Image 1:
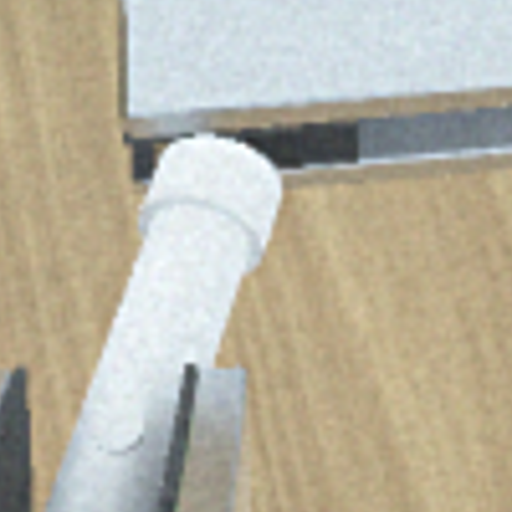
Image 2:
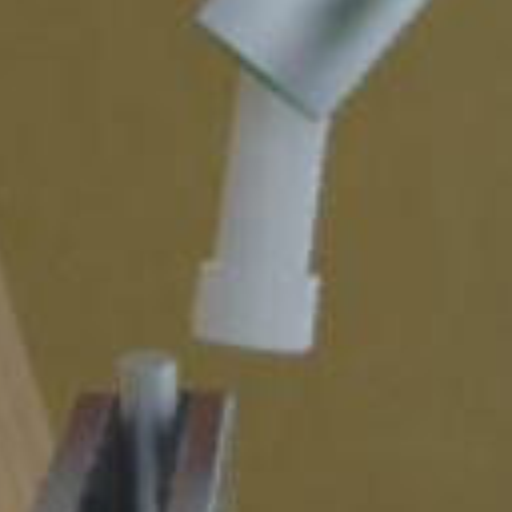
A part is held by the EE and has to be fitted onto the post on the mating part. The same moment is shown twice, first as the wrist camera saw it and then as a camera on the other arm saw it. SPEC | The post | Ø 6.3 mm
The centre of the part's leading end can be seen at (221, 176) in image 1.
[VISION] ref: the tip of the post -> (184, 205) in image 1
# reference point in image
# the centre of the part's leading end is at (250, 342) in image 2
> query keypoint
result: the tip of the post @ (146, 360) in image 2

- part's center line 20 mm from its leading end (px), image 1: (165, 337)
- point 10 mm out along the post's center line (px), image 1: (183, 288)
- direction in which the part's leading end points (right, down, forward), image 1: [0.22, -0.68, 0.70]
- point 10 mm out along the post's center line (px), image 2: (143, 275)
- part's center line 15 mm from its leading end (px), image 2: (268, 206)
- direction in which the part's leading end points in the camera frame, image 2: [-0.13, 0.99, -0.08]
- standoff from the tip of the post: 4 mm
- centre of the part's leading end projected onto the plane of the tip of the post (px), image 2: (250, 375)
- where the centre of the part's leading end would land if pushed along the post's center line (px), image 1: (221, 144)

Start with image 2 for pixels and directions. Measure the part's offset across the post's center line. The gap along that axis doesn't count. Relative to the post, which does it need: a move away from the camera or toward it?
away

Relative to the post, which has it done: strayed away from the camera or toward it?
toward

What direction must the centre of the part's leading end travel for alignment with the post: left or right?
left

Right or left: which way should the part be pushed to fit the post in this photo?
It should be pushed to the left.

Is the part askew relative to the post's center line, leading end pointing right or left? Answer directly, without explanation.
left

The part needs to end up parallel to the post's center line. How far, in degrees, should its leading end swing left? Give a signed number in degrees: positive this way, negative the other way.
-9

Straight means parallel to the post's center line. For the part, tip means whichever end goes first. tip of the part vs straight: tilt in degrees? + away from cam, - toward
-14°

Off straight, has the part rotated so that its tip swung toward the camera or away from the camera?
Toward the camera

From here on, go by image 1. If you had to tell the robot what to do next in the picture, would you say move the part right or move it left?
I'd say move it left.
